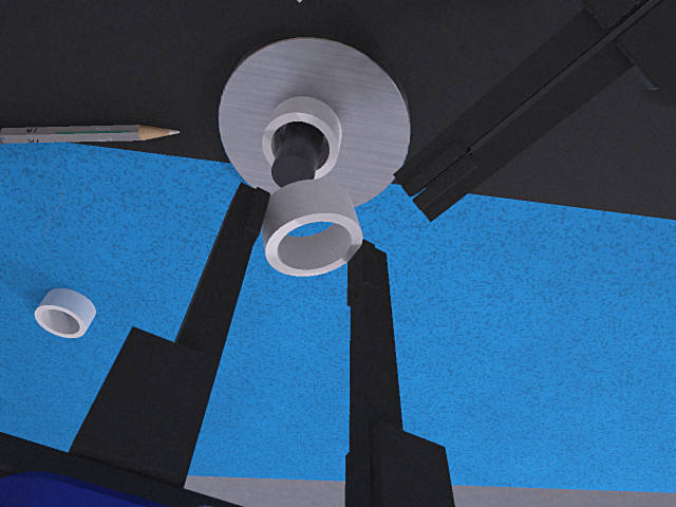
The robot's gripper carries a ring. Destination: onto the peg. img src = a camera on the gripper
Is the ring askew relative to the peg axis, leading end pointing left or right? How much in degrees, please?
Left, 20.2 degrees

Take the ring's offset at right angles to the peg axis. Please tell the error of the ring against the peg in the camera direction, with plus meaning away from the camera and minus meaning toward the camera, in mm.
-6 mm

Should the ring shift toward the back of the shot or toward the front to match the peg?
Toward the back

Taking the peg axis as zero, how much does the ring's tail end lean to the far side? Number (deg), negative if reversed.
+6.3

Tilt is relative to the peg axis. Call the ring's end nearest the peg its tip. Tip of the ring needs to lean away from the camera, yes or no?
Yes

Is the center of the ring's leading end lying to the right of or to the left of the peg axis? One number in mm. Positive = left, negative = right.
-10

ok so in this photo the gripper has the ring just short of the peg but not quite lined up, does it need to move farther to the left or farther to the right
farther to the left
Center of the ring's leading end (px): (306,213)
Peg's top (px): (292,174)
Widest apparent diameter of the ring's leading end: 94 px
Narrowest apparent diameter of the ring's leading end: 62 px
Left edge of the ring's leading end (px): (259,212)
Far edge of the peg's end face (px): (288,191)
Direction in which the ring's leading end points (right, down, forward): [-0.22, -0.78, 0.59]
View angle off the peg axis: 34.6 degrees
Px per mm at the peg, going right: 2.1
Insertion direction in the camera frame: [0.09, -0.66, 0.74]
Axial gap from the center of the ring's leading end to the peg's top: 34 mm
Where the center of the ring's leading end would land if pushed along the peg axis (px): (316,169)
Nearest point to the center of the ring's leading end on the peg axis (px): (279,218)
